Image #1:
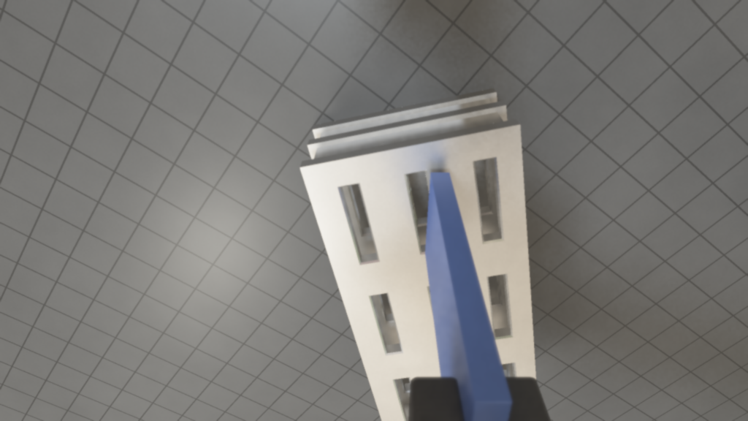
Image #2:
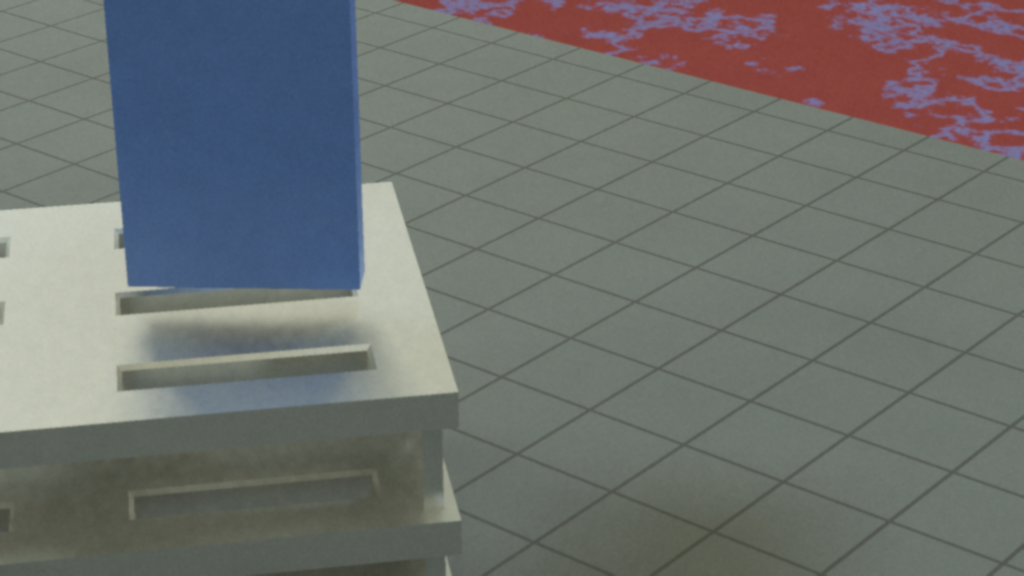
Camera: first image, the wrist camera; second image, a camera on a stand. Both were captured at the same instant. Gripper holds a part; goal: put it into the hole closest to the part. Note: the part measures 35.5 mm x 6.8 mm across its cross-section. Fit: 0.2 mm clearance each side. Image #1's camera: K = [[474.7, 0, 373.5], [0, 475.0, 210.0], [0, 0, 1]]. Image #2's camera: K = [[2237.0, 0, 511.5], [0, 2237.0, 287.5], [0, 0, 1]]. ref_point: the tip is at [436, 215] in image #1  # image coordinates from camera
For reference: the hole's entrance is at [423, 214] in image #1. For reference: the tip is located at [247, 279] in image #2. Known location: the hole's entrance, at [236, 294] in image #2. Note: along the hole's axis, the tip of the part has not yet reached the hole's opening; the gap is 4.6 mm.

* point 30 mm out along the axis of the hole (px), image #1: [430, 261]
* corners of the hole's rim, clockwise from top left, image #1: [406, 175], [425, 171], [439, 250], [421, 253]
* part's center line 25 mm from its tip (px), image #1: [443, 253]
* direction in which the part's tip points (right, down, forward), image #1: [0.02, -0.50, 0.86]
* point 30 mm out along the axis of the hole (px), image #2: [224, 113]
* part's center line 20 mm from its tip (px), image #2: [239, 157]
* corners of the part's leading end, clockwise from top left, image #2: [136, 269], [365, 272], [360, 290], [127, 287]
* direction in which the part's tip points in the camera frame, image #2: [0.01, 0.91, 0.41]
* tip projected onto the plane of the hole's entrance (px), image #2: [248, 306]
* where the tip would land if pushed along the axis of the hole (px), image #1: [435, 208]
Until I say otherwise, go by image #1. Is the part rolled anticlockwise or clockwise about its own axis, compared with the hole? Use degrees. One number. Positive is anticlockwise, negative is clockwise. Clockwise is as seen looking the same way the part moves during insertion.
-12
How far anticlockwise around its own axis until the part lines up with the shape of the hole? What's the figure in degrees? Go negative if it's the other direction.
12
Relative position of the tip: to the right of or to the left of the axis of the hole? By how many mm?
4.9 mm right
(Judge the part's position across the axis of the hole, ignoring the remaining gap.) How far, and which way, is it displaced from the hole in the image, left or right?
4.9 mm right
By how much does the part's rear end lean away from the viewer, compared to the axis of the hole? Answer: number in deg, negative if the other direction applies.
0
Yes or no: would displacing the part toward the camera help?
No
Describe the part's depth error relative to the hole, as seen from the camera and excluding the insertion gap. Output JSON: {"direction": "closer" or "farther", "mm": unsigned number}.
{"direction": "closer", "mm": 1.6}
